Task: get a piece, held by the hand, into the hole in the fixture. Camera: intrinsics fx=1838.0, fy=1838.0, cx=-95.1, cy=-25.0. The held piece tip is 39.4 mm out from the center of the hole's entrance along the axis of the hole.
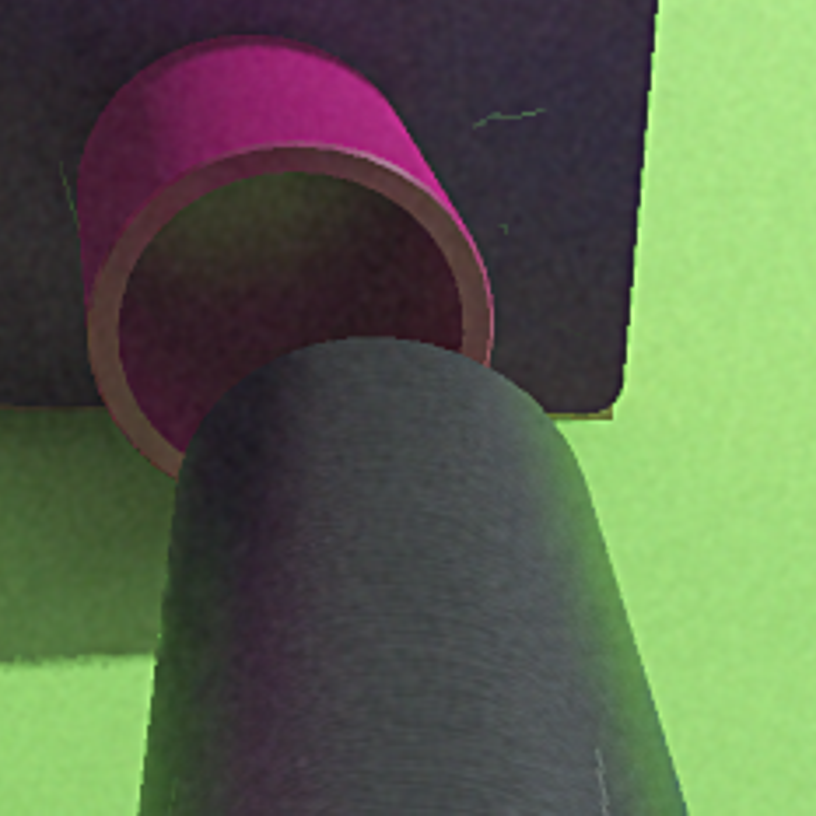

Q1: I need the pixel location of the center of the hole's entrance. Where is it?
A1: (289, 332)
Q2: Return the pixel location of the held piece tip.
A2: (379, 526)
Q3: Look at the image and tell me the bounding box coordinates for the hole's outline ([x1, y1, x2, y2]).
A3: [119, 173, 462, 485]
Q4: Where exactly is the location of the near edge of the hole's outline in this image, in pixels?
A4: (238, 180)
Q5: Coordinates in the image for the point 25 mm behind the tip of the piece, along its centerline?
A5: (400, 762)
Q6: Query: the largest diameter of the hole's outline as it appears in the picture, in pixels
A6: 345 px
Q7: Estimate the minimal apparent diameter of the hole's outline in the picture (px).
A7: 312 px
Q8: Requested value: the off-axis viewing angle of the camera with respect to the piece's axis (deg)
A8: 30°
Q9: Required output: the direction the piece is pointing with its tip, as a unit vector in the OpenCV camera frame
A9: [0.20, -0.24, 0.95]
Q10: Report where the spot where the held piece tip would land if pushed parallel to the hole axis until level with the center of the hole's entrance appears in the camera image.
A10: (295, 287)
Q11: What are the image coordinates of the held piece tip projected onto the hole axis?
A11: (370, 582)
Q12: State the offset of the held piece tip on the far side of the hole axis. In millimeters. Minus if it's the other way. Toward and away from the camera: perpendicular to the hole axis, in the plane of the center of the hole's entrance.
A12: -4
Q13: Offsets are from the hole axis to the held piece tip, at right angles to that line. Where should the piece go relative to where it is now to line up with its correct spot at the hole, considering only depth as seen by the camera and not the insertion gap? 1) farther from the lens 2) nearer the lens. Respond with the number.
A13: 1
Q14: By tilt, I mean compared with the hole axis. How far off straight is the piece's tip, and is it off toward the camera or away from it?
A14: 3°, away from the camera
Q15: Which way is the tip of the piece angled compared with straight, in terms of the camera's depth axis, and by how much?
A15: Away from the camera, 3°
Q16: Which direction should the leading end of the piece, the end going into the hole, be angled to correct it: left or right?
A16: left
